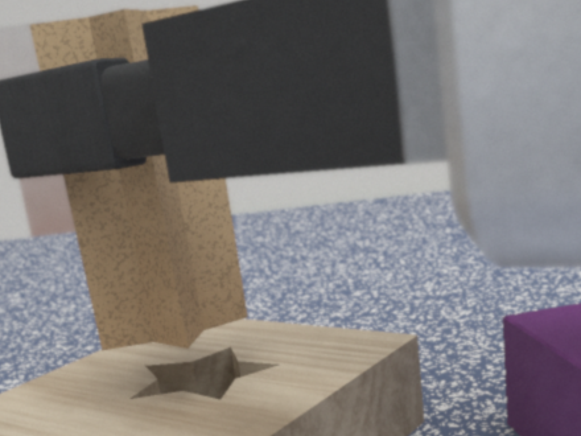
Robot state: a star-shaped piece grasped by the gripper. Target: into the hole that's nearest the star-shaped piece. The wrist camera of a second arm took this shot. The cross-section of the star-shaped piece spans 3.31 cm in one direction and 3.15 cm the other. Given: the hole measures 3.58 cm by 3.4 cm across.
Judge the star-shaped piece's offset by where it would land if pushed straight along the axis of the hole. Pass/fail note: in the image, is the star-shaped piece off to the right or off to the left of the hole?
Off to the left
